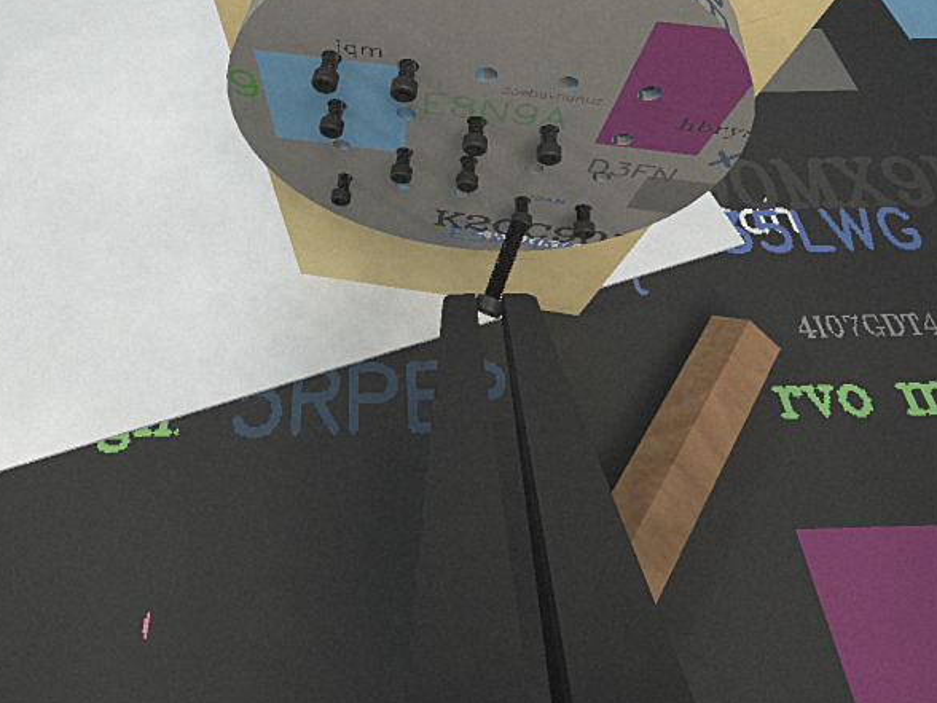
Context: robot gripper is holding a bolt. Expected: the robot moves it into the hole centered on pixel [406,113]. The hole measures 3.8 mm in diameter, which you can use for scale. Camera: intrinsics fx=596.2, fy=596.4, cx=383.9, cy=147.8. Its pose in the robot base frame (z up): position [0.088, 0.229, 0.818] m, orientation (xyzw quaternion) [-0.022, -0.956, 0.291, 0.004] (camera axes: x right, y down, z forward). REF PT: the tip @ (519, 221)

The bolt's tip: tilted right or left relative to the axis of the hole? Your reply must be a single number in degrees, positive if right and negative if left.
+16
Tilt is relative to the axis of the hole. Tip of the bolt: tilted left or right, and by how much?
Right by 16°
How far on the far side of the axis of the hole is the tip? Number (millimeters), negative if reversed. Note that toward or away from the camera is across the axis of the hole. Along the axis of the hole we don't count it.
-0.2
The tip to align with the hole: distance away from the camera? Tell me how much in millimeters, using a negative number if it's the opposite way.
+0.2
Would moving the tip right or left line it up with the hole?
Left
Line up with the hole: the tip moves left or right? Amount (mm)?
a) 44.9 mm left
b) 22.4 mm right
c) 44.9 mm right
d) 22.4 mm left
d
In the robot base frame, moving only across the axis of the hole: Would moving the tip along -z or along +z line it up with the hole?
-z
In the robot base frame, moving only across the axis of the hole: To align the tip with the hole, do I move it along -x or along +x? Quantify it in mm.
22.0 mm +x
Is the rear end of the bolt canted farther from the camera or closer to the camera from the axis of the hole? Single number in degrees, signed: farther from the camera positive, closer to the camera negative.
+13
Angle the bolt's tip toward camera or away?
away
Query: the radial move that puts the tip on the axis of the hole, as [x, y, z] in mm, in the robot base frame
[22.0, -4.4, -1.2]
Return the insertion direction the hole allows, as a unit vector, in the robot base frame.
[-0.20, -0.98, 0.00]
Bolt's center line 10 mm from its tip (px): (499, 276)
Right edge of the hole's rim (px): (415, 114)
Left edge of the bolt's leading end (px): (511, 218)
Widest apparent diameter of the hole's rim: 19 px
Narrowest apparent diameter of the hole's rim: 12 px
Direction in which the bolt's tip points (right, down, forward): [0.40, -0.87, 0.30]
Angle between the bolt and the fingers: 33°
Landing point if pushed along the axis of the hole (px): (523, 123)
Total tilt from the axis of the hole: 21°
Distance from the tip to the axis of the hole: 22.4 mm
